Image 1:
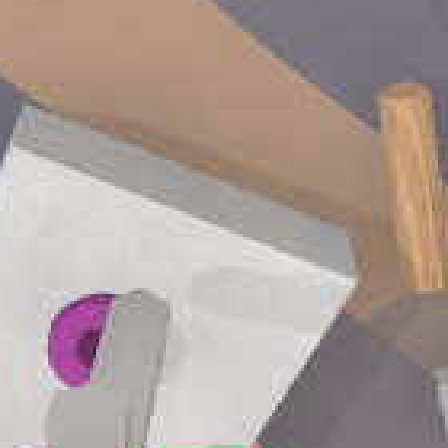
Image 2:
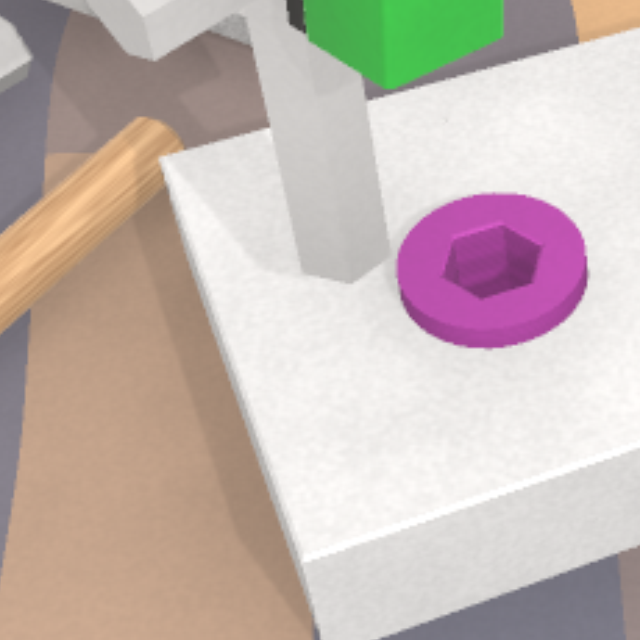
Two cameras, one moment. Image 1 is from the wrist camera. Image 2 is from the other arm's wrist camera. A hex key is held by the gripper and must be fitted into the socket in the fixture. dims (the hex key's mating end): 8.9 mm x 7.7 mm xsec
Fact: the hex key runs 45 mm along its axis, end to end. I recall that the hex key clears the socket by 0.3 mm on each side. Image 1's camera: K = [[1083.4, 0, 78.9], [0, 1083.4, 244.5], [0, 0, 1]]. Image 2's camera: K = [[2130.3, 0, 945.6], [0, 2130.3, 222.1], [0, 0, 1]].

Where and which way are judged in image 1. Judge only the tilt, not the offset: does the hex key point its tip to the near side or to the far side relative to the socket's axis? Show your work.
If it were straight, the hex key would be seen about 35° from end-on
It's seen about 33° from end-on
Its back end leans 35 - 33 = 2° to the near side, so its tip points to the far side
=> far side
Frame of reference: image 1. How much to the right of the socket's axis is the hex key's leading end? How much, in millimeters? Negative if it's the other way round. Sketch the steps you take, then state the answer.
Tip at (141, 313), socket at (105, 352)
Gap along the axis ≈ 6.4 mm
Pushed straight in, it lands at (142, 287)
Its miss has a component of 31.7 px right
Scale that way ≈ 6.92 px/mm
Offset = 31.7 / 6.92 = 4.6 mm
=> 4.6
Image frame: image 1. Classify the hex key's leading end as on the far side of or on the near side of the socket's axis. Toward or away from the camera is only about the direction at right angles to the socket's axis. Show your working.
Image 1: tip at (141, 313), socket at (105, 352)
Image 2: tip at (343, 249), socket at (491, 258)
Let g be the gap along the axis, d the offset away from image 1's camera, and s the offset to the right in image 1
s ≈ 4.6 mm
In image 1 it looks -5.8 mm out along the axis: 0.6 g + 0.8 d - 0.02 s = -5.8
In image 2 it looks -12.7 mm across the axis (right is positive): 0.85 d - 0.53 s = -12.7
Solving: g = 6.6 mm, d = -12.1 mm
=> near side
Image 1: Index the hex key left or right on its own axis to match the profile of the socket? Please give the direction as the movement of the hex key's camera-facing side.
right
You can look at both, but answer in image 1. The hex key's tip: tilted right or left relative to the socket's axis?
right
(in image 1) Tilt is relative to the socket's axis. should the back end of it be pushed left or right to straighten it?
right
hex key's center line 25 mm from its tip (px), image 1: (113, 425)
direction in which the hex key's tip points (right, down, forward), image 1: [0.18, -0.47, 0.86]
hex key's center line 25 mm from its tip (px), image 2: (307, 58)
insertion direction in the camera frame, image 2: [-0.06, 0.69, 0.72]
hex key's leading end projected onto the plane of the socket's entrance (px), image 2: (353, 297)
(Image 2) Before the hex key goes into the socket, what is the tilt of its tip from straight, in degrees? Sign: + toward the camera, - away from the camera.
-6°
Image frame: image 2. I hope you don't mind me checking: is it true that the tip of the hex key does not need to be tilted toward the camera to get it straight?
No
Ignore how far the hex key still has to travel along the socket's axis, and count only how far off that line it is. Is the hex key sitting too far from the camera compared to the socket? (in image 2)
No
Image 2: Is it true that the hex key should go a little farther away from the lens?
Yes
